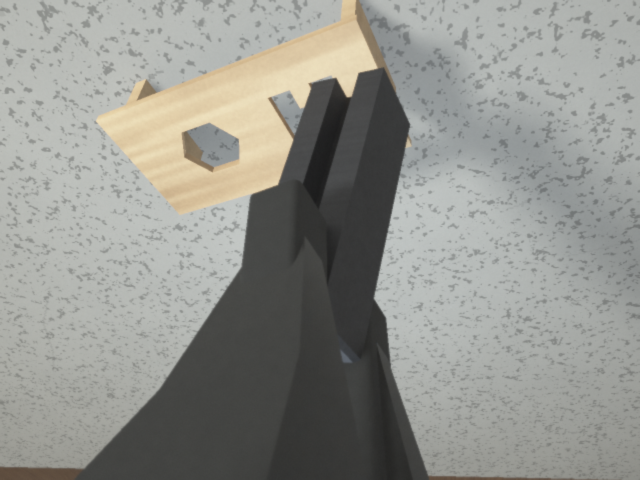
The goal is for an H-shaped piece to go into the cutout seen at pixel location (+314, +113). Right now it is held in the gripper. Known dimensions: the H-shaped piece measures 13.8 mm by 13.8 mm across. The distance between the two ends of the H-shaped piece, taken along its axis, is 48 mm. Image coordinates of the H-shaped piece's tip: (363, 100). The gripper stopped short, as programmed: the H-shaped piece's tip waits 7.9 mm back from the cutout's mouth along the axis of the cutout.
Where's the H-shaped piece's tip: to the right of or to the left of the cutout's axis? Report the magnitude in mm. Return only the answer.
9 mm right
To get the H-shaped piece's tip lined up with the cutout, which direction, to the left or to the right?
left
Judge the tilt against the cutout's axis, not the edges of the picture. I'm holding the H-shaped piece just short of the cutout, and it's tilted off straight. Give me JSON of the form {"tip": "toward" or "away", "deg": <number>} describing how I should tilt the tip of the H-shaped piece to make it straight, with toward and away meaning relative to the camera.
{"tip": "away", "deg": 9.2}
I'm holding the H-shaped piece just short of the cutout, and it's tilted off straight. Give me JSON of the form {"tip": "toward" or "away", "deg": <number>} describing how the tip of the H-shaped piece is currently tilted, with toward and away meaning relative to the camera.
{"tip": "toward", "deg": 9.2}
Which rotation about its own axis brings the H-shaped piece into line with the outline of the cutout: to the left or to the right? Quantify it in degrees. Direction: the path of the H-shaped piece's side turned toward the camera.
0.0 degrees
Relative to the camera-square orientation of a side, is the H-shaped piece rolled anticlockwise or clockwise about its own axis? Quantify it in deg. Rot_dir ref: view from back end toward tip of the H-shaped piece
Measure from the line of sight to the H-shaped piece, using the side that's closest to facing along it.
33.9 degrees anticlockwise
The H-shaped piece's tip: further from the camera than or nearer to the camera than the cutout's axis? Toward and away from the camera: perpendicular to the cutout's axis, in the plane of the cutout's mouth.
nearer
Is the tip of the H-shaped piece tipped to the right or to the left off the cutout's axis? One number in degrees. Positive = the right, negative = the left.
8.9
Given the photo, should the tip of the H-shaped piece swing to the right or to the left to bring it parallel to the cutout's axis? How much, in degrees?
8.9 degrees left
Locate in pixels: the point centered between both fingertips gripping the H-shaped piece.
(325, 263)
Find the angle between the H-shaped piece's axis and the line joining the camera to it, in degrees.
45.1
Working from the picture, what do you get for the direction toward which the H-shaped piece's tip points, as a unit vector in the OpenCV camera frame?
[0.23, -0.82, 0.52]
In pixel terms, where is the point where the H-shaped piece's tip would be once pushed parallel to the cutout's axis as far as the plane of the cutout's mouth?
(364, 75)
